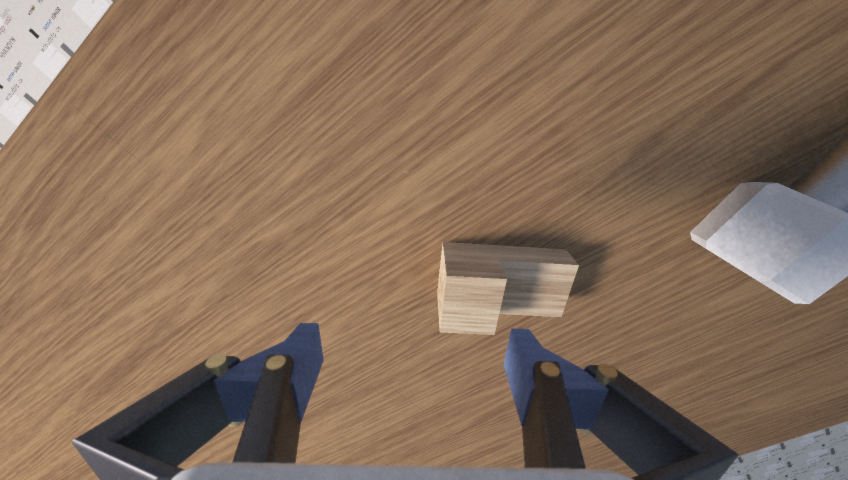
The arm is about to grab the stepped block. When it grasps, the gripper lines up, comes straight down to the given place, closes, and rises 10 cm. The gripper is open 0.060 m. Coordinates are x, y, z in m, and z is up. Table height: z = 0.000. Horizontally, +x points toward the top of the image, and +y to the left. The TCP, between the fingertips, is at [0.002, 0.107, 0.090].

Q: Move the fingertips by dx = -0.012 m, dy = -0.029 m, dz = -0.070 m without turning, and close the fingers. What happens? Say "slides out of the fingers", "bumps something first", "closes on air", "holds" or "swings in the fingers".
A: holds

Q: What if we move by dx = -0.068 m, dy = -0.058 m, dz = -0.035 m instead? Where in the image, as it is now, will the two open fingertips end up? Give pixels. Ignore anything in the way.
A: [473, 390] and [588, 393]

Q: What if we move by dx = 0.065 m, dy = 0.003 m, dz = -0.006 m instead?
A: [277, 129] and [519, 138]
